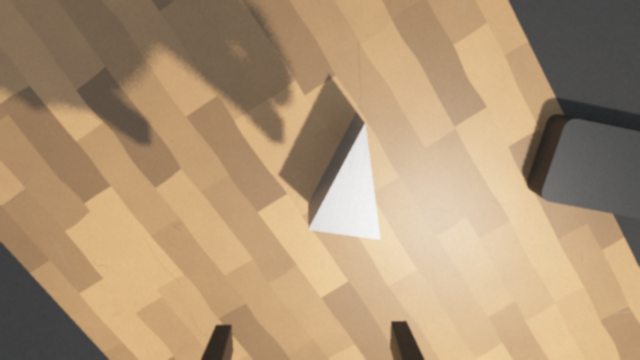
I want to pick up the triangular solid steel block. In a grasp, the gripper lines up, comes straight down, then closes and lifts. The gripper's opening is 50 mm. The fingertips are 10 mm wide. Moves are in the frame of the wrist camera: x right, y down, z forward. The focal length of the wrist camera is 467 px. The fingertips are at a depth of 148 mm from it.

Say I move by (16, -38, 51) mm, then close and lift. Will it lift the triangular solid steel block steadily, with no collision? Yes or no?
No

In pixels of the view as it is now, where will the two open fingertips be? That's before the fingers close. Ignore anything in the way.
(292, 209) and (409, 207)

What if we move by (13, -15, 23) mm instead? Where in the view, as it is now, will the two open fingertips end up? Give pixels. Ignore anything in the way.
(279, 274) and (415, 271)

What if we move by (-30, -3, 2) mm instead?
(138, 326) and (294, 323)

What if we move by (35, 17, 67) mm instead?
(335, 326) and (444, 324)

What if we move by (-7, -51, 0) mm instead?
(210, 177) and (368, 175)

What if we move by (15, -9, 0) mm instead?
(281, 308) and (438, 305)

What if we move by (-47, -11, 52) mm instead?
(145, 272) and (263, 270)
